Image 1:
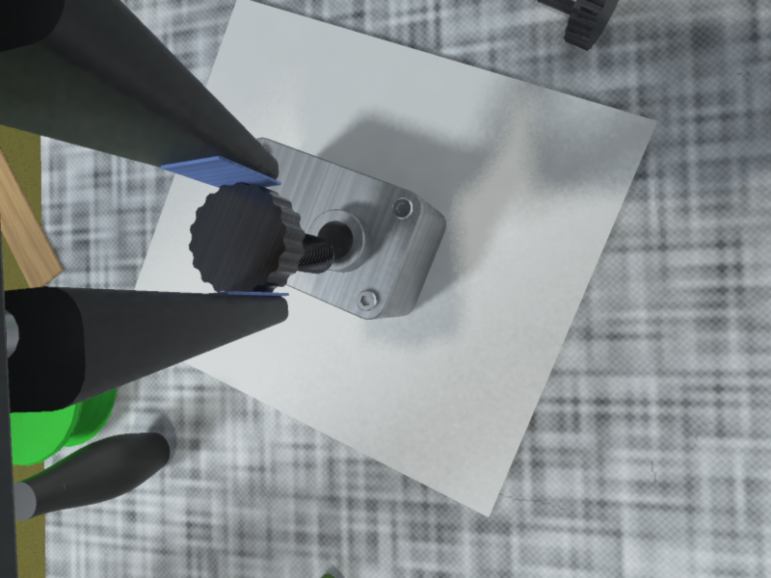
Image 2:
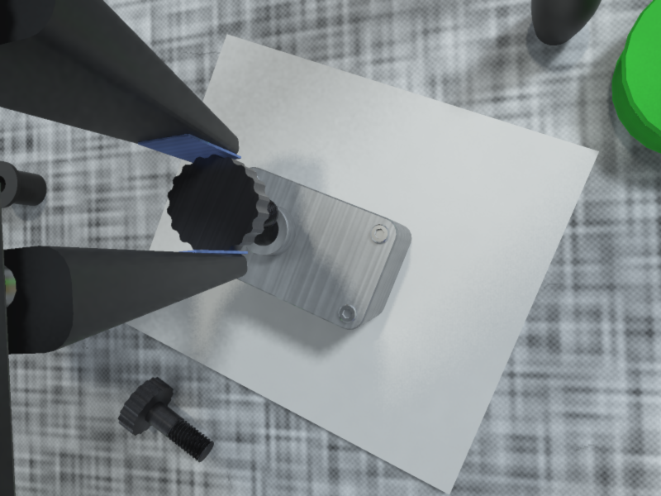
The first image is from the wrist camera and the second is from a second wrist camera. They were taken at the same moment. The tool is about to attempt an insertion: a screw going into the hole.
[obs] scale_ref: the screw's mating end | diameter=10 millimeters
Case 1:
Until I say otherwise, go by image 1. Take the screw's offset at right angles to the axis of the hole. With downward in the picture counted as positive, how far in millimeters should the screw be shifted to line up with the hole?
-5.2 mm
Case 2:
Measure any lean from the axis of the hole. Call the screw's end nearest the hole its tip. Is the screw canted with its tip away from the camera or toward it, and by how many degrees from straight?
Tip toward the camera, 5°
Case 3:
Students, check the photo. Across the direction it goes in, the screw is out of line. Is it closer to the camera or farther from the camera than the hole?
Farther
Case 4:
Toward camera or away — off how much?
1.4 mm away from the camera.
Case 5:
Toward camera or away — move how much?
1.4 mm toward the camera.
